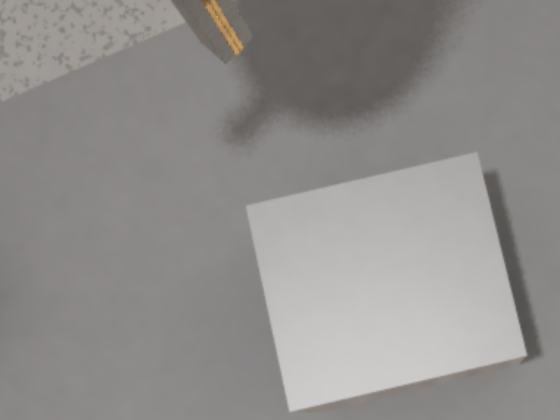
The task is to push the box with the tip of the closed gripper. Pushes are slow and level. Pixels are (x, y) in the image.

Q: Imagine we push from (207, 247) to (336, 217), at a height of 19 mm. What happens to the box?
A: It slides, and turns clockwise by about 20° (seen from above).

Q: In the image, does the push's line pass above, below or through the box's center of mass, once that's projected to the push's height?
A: Above it

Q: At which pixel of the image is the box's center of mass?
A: (392, 292)
